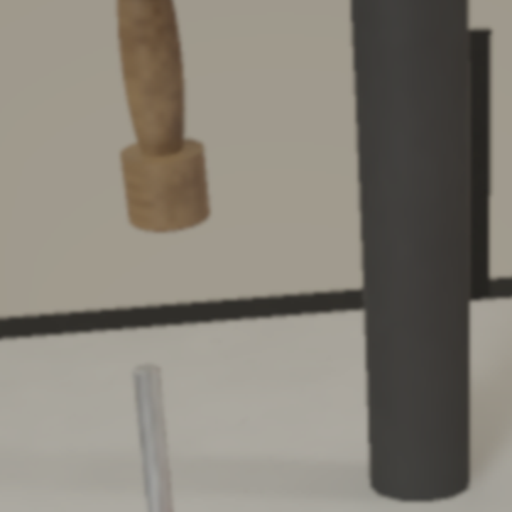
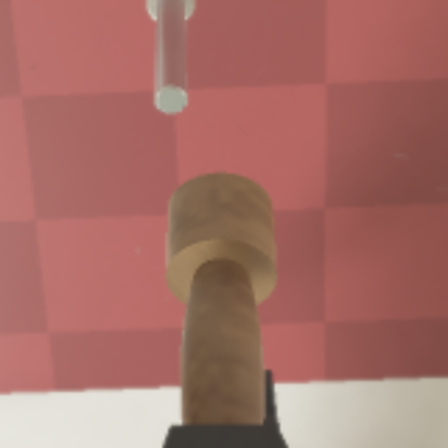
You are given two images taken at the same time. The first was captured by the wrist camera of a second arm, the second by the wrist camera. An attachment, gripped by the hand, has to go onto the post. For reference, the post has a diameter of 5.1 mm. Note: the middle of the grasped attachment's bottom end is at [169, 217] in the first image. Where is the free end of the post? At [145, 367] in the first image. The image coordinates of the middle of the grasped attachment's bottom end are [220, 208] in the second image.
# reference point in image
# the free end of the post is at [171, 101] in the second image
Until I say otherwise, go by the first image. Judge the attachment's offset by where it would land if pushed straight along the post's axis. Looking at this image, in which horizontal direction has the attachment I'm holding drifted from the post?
To the right.

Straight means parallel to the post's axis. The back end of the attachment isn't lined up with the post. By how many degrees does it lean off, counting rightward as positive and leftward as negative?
-2°

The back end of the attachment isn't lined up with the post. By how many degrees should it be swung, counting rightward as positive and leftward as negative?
+2°

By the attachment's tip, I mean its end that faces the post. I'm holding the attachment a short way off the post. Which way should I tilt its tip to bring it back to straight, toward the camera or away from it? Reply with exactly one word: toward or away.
toward

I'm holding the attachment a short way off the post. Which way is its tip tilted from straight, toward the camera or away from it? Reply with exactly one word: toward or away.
away
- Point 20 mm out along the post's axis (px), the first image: [135, 258]
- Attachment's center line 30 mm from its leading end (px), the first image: [149, 40]
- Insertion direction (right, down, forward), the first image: [0.05, 0.93, 0.37]
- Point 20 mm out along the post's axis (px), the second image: [171, 176]
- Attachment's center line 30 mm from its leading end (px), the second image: [222, 396]
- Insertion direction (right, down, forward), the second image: [0.00, -0.42, 0.91]
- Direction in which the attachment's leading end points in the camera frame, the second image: [0.03, -0.58, 0.81]
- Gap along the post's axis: 26.8 mm
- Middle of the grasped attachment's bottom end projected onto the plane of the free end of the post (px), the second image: [214, 103]
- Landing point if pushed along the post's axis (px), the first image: [182, 365]

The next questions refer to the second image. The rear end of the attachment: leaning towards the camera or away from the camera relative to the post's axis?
Away

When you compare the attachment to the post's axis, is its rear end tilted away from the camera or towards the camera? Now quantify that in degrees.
Away, 10°
